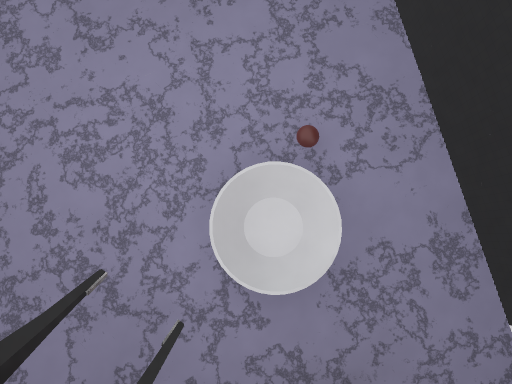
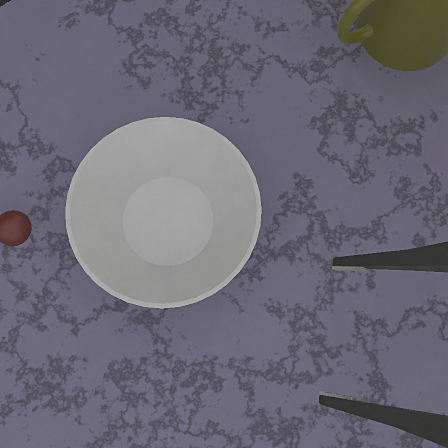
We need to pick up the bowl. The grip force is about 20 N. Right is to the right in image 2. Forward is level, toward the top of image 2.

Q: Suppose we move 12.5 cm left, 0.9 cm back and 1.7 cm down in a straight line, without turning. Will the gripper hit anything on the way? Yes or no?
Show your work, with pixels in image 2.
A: Path of the gripper's tip: [328, 329] to [141, 343]
Height above the table: 8.7 cm to 7.0 cm
Nothing is in the way.
Answer: No
